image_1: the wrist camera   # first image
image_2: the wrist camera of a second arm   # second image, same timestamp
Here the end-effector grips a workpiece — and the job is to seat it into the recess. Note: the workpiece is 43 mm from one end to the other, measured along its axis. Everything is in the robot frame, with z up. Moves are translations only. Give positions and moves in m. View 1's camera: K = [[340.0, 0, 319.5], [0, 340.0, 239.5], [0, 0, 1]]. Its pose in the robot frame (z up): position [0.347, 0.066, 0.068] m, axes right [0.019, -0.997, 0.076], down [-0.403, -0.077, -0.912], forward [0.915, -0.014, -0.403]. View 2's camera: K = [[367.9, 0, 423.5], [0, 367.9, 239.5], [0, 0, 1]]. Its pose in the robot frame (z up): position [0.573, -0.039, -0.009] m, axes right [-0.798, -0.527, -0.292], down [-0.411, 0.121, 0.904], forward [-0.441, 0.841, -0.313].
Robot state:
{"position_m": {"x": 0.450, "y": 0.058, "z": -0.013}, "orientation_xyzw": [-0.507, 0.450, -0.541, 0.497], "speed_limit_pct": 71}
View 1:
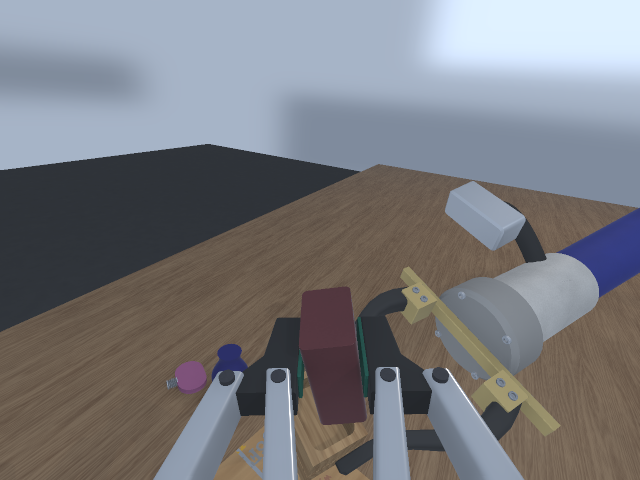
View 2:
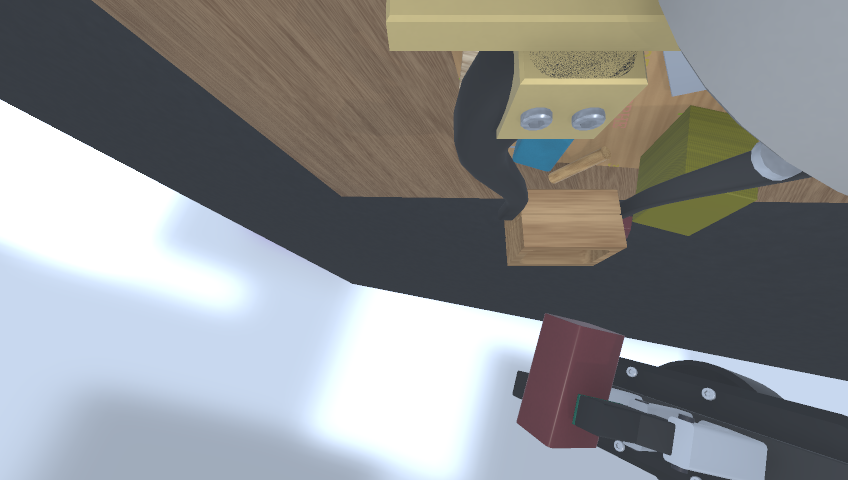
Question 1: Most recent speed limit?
71%

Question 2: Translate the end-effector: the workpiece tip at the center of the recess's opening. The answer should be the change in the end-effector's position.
{"x": 0.011, "y": 0.007, "z": -0.024}

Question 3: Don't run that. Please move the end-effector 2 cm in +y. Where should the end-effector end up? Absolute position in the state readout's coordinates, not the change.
{"x": 0.450, "y": 0.078, "z": -0.013}
